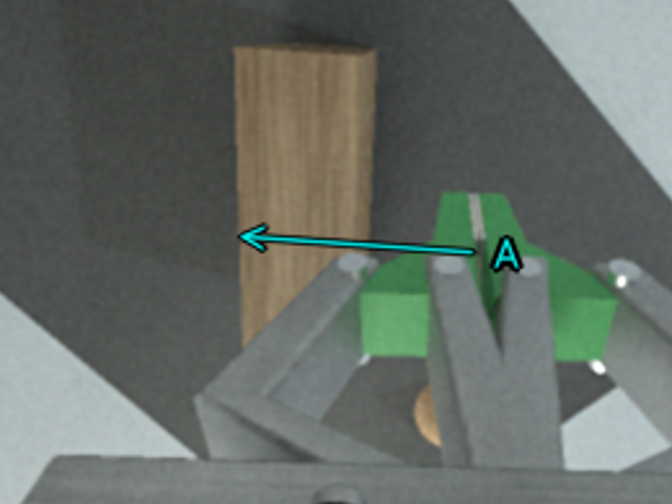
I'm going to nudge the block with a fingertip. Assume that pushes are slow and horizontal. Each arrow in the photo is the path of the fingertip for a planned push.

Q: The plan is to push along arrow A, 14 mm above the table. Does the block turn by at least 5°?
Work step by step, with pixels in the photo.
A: The push goes from (472, 252) to (242, 236).
In the photo, it goes mostly left.
The center of mass is at (313, 195). Projected to the push's height, it's at (320, 186).
The push's line passes below the center of mass.
Pushing left, below the center of mass, turns it clockwise.
Answer: Yes
